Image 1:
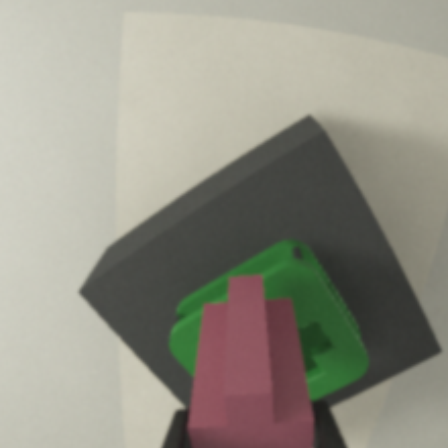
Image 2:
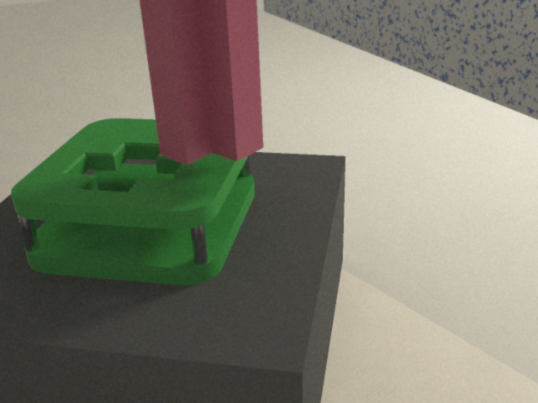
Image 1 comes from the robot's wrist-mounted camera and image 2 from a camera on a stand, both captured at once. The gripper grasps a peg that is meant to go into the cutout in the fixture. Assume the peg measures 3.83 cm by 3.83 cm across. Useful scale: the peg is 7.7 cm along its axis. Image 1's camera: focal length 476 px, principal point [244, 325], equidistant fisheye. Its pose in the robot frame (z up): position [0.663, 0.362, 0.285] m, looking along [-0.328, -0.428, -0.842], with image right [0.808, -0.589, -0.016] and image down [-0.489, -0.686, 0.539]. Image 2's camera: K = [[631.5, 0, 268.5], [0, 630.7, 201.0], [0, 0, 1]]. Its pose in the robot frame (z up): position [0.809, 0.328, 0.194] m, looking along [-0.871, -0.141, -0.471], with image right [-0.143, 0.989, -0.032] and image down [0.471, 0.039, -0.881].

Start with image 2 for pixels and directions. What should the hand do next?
Turn the peg 29 deg counterclockwise, as seen from its back end. Move the peg 33.1 mm left and 12.6 mm farther from the camera. Then guide it straight in.

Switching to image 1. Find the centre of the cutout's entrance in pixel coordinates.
[288, 353]

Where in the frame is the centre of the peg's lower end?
[248, 314]

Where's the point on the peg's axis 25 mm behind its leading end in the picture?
[249, 346]

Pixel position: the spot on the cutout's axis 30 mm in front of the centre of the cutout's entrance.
[292, 392]

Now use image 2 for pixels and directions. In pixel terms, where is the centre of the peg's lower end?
[211, 141]

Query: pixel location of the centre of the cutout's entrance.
[125, 164]

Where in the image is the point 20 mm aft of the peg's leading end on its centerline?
[207, 90]

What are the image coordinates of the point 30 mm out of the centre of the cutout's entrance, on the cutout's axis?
[114, 90]

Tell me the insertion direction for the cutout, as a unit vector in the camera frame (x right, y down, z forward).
[0.03, 0.88, 0.47]

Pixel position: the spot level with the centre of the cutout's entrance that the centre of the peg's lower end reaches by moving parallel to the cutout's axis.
[214, 169]

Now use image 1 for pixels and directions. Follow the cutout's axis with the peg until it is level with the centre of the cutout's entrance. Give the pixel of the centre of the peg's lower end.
[248, 302]

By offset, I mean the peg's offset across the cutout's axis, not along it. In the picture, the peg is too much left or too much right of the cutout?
Too much left

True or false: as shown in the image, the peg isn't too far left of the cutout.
False

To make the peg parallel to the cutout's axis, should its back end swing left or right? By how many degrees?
1 deg left

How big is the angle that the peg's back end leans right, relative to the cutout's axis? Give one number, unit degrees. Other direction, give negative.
1
